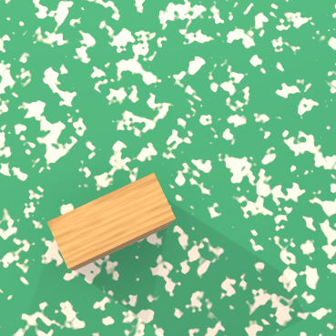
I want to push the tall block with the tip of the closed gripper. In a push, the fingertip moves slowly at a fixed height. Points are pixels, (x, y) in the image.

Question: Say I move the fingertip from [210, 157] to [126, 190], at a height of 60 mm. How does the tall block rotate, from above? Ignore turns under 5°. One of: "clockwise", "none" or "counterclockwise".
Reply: counterclockwise

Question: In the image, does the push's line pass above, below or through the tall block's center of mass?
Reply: Above it

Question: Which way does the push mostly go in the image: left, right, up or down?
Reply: left
